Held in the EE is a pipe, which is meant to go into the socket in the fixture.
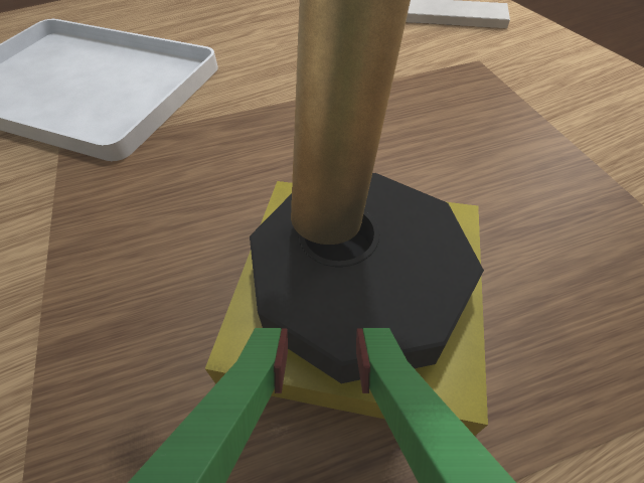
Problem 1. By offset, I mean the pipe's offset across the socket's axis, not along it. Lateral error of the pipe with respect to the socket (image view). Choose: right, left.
Left
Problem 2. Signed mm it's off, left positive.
5.9 mm
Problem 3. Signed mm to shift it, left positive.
-5.9 mm
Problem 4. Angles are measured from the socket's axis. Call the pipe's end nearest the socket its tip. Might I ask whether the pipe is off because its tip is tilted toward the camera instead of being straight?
Yes
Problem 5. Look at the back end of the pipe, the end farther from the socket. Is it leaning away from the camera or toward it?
Away
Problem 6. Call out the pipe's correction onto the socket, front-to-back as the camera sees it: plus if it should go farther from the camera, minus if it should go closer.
-2.8 mm
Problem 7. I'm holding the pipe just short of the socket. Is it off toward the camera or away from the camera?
It's off away from the camera.
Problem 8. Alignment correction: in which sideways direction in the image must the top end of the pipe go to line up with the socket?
Left
